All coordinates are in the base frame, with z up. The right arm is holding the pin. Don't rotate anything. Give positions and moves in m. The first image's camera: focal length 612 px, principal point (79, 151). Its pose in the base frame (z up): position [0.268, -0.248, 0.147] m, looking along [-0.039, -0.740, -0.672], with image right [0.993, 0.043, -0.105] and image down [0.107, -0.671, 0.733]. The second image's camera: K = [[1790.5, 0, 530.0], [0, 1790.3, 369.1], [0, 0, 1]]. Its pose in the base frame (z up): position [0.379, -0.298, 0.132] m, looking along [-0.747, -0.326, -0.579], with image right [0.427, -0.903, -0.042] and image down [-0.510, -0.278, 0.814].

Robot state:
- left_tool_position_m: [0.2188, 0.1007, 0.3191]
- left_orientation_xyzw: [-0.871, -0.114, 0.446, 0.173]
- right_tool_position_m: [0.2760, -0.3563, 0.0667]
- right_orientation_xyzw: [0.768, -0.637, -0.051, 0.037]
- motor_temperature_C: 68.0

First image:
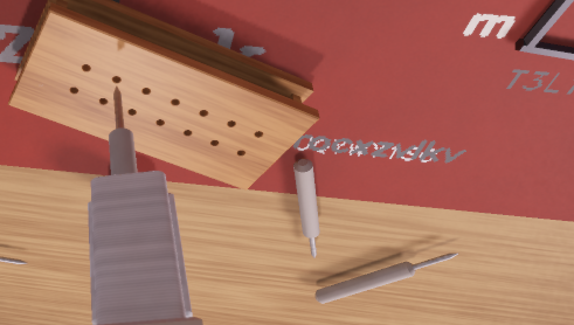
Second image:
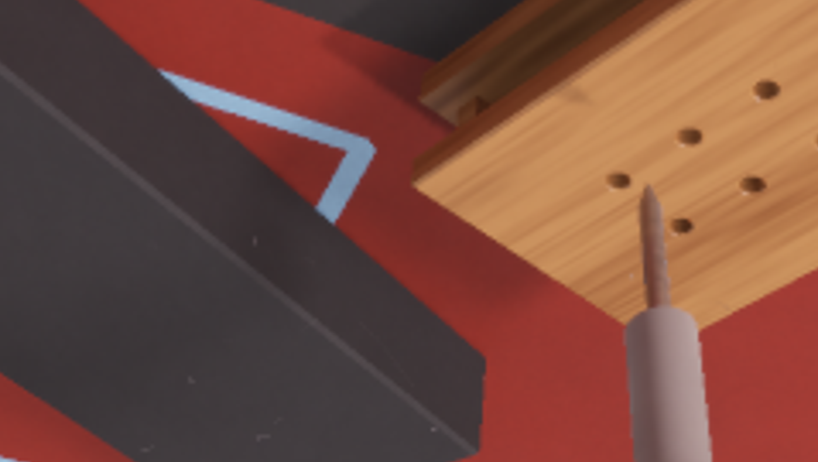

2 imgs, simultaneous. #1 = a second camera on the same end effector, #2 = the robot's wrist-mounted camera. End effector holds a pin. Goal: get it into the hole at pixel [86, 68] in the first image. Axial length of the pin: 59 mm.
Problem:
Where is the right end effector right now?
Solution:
[0.2760, -0.3563, 0.0667]
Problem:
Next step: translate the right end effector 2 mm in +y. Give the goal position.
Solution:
[0.2760, -0.3543, 0.0667]
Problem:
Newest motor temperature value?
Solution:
68.0 C
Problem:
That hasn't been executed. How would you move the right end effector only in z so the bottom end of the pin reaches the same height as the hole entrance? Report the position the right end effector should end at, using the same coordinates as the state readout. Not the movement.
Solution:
[0.2760, -0.3563, 0.0589]
